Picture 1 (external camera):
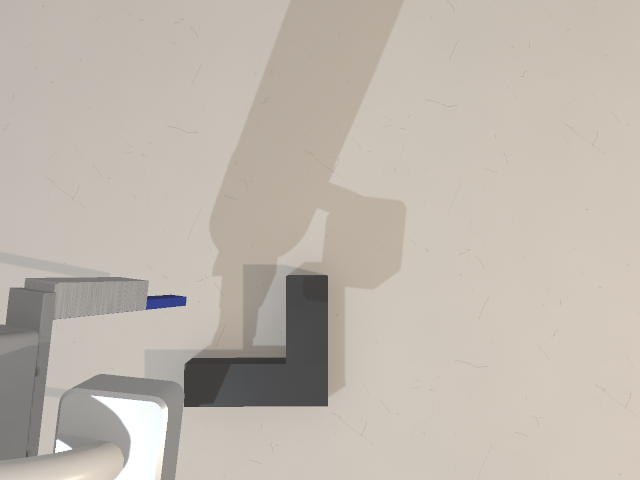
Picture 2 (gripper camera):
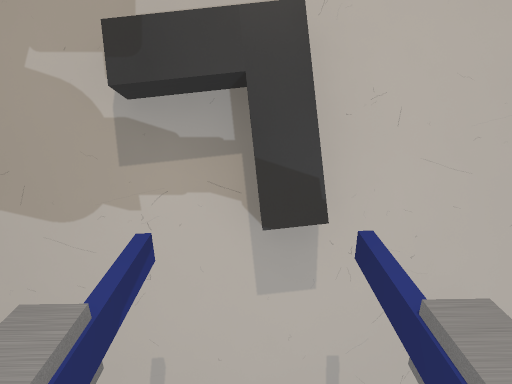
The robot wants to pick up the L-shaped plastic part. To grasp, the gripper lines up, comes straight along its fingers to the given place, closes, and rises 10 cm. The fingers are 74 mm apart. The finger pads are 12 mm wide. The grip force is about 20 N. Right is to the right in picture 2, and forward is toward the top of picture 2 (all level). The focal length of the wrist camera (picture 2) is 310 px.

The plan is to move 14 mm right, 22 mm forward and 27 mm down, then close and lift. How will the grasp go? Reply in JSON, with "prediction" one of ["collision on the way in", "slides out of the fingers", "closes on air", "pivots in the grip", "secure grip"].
{"prediction": "secure grip"}
